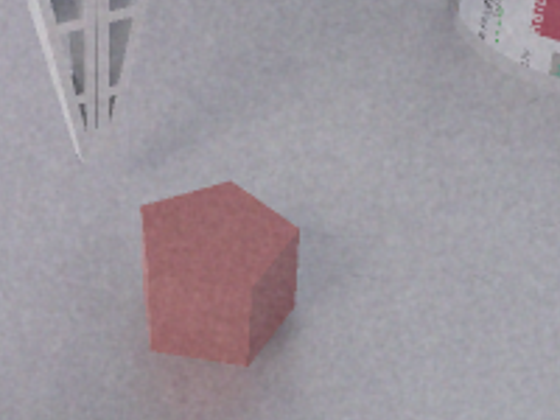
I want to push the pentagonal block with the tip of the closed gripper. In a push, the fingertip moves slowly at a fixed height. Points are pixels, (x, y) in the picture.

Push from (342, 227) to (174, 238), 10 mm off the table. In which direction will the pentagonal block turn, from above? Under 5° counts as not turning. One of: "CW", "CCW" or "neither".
CCW
